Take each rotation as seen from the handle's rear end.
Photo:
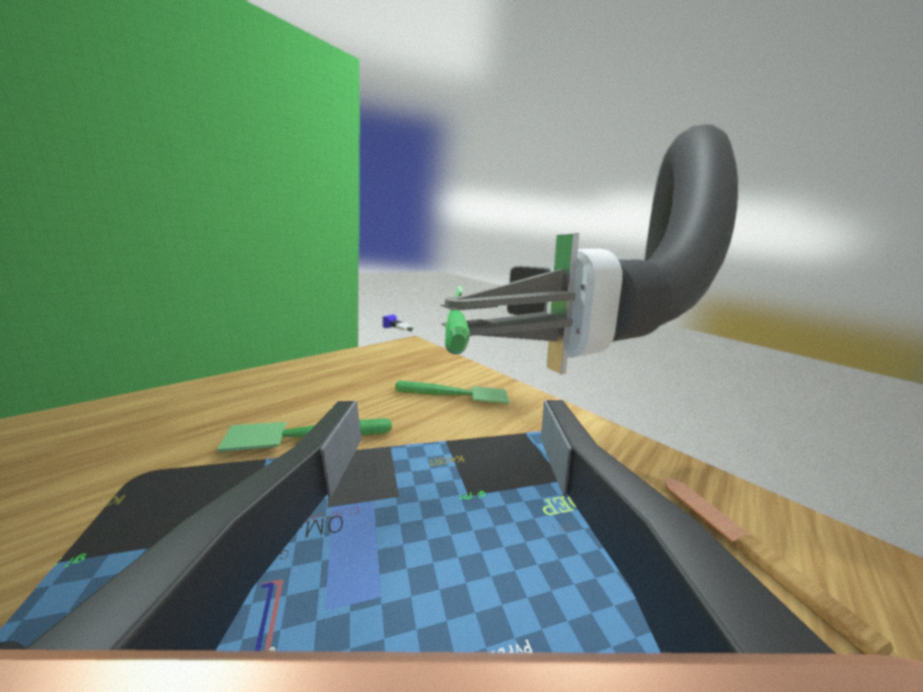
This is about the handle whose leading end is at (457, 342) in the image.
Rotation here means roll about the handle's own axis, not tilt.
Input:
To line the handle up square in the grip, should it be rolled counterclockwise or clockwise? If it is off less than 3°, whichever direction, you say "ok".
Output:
clockwise

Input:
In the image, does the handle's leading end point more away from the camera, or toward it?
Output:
toward

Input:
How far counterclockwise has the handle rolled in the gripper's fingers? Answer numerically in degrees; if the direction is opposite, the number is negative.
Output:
20
